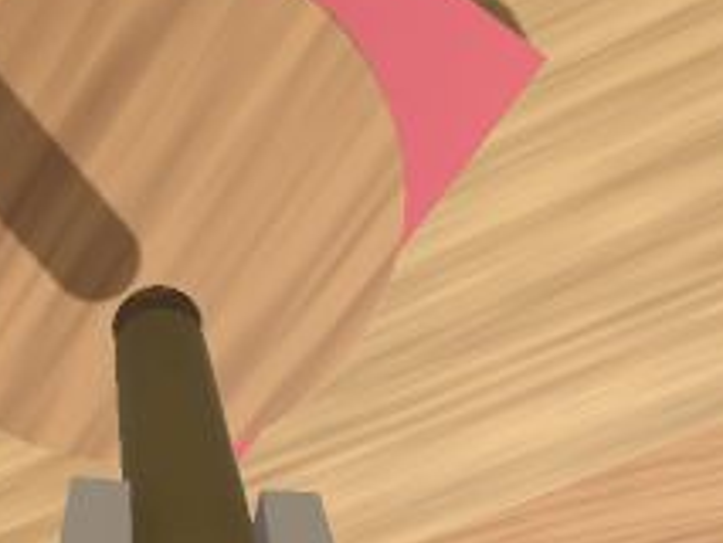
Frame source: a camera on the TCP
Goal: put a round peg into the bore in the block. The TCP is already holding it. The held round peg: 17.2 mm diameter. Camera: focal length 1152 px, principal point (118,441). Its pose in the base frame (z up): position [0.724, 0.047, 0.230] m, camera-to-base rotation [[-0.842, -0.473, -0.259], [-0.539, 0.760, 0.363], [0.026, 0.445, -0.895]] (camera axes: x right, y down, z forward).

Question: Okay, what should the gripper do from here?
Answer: It's lined up and straight, so slide it straight in.
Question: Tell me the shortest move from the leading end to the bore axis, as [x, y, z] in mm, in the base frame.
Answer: [0.0, -0.1, 0.0]
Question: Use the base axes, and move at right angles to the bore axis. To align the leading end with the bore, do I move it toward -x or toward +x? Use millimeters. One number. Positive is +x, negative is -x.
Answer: 0.0
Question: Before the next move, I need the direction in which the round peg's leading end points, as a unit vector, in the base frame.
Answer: [0.00, 0.00, -1.00]
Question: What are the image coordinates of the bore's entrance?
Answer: (157,328)
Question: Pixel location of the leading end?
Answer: (160,352)
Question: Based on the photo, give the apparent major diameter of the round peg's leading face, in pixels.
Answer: 93
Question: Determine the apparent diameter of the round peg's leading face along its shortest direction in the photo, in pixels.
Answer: 85
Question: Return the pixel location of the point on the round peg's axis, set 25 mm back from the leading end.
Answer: (169,409)
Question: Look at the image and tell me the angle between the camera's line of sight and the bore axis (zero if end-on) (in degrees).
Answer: 21.1
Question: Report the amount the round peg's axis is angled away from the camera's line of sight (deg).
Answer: 22.3
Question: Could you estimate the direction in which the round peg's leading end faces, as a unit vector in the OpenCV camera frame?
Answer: [-0.03, -0.45, 0.90]
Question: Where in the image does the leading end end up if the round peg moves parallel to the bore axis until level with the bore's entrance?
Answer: (157,329)
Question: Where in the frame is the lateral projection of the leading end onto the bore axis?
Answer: (161,352)
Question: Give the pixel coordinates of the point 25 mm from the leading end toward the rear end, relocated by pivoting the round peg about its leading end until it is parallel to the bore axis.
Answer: (169,409)
